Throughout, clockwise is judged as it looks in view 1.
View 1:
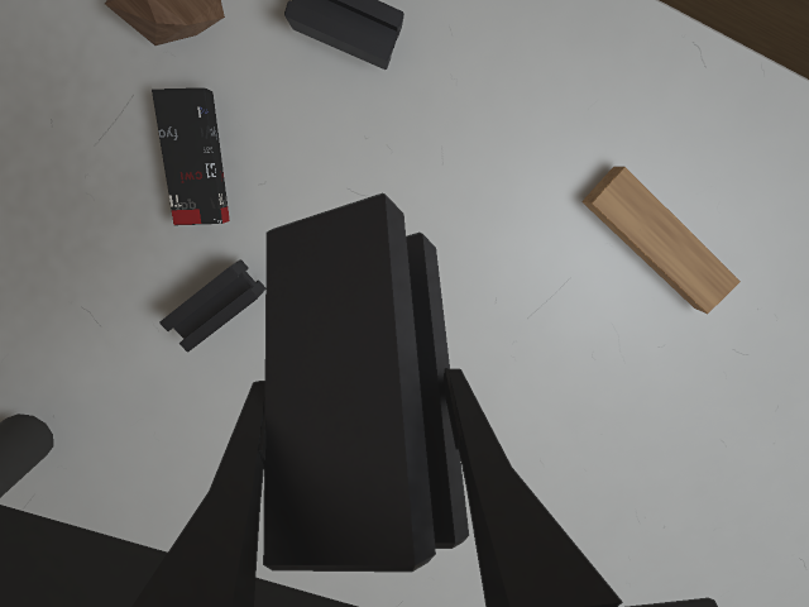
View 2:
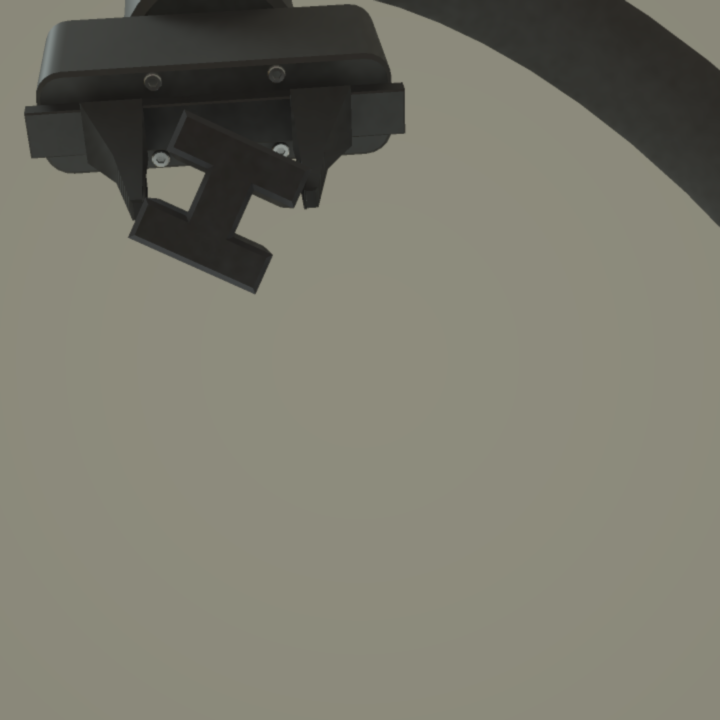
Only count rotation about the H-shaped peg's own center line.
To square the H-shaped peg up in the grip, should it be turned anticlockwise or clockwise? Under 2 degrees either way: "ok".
Clockwise

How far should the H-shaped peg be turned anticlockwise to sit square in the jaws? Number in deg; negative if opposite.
-29
